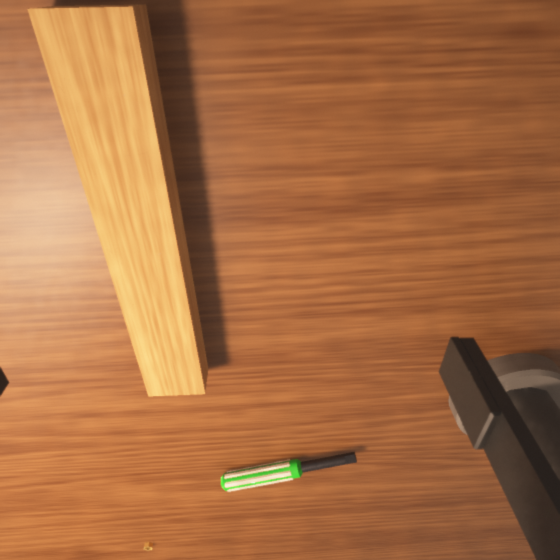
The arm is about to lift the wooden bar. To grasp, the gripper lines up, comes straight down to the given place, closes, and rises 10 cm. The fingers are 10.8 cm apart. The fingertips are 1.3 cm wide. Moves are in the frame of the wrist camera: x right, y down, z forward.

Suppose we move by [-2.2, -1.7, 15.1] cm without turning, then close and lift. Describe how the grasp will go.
A finger hits the wooden bar on the way in.

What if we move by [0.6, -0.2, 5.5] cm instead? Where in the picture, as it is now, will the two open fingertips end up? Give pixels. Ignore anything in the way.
[116, 330] and [403, 324]

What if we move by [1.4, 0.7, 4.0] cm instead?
[121, 359] and [437, 352]

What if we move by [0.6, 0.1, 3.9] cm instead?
[97, 344] and [415, 337]

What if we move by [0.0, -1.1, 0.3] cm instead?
[9, 317] and [438, 309]
